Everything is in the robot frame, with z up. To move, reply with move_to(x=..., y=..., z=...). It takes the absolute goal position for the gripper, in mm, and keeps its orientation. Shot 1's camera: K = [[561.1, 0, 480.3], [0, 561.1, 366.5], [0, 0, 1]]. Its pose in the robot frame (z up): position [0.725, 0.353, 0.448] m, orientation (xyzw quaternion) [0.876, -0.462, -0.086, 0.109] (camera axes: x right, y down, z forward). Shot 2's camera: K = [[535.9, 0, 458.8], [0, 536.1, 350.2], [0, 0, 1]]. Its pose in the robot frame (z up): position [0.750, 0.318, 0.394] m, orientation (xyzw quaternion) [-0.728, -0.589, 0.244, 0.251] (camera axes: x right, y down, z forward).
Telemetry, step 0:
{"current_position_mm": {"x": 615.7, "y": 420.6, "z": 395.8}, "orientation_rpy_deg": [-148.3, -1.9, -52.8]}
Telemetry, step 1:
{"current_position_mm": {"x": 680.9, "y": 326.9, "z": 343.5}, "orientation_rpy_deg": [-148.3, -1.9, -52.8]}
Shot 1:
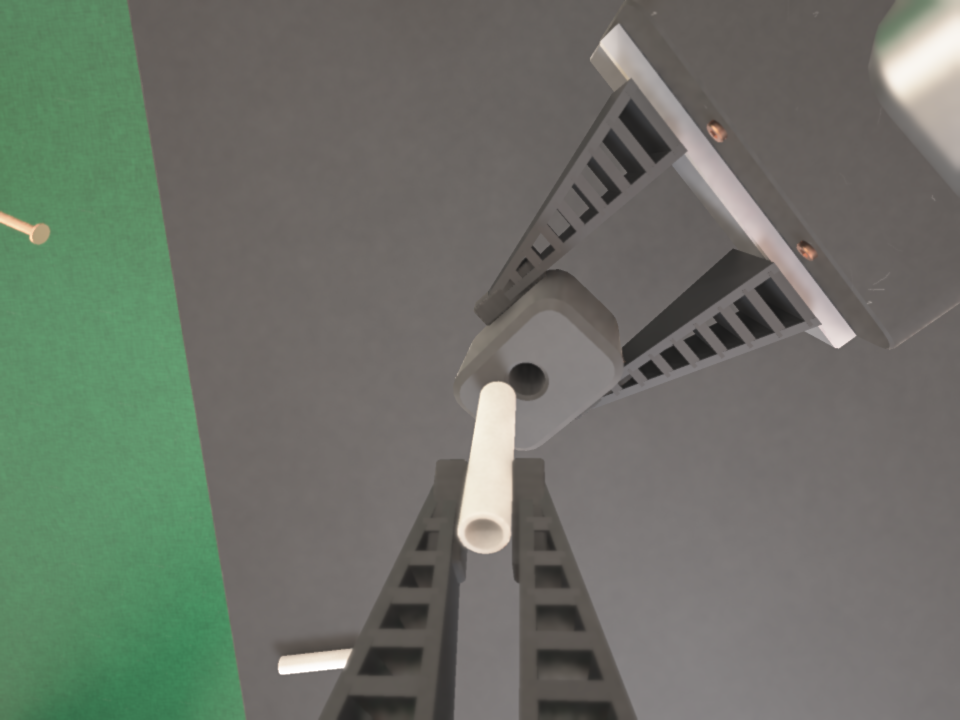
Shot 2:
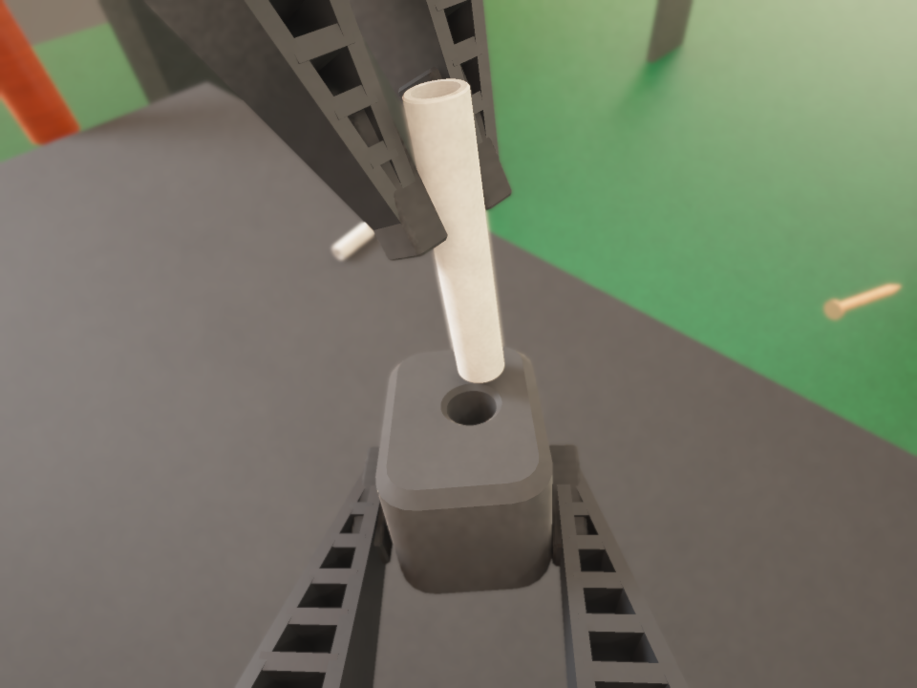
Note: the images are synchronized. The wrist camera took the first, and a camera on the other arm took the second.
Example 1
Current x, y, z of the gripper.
{"x": 680.9, "y": 326.9, "z": 343.5}
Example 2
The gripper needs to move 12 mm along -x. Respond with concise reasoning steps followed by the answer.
Now at {"x": 680.9, "y": 326.9, "z": 343.5}
Move by {"x": -12.0, "y": 0.0, "z": 0.0}
x: 680.9 - 12.0 = 668.9
y: 326.9 + 0.0 = 326.9
z: 343.5 + 0.0 = 343.5
=> move_to(x=668.9, y=326.9, z=343.5)
